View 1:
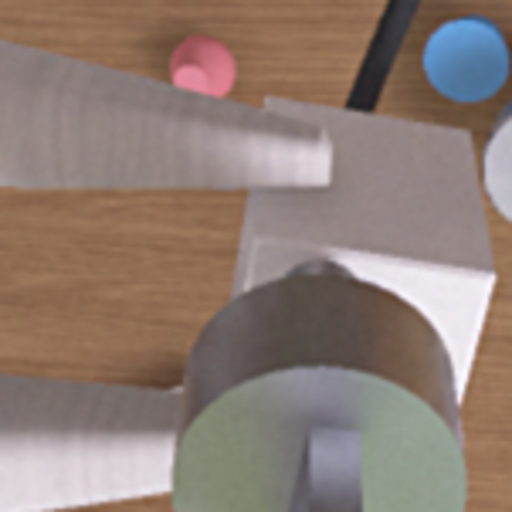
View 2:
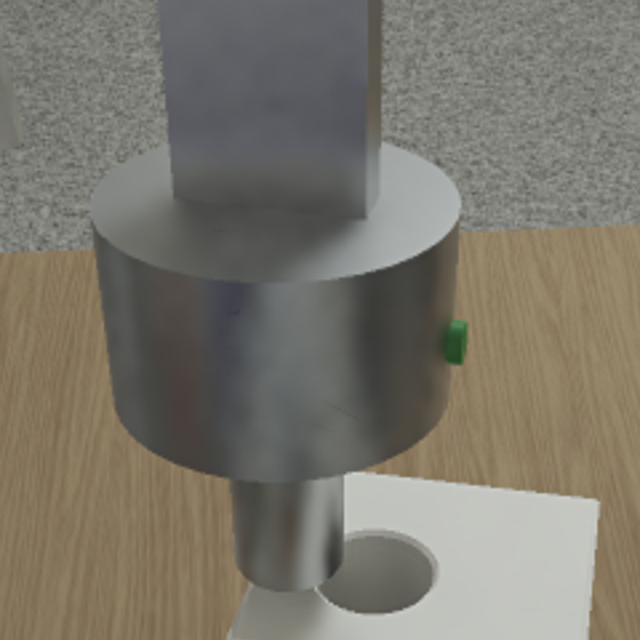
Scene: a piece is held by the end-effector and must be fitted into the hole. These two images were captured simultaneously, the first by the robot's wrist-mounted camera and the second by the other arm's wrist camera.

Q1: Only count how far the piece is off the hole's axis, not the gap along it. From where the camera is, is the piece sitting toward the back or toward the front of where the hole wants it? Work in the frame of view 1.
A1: front

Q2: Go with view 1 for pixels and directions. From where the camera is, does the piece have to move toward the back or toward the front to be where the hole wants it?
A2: back

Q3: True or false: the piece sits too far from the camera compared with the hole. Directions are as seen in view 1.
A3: False

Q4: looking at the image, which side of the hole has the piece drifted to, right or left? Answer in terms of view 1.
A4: left

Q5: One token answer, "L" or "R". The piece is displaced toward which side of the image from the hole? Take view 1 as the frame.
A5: L

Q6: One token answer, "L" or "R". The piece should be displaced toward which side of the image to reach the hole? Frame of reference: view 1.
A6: R
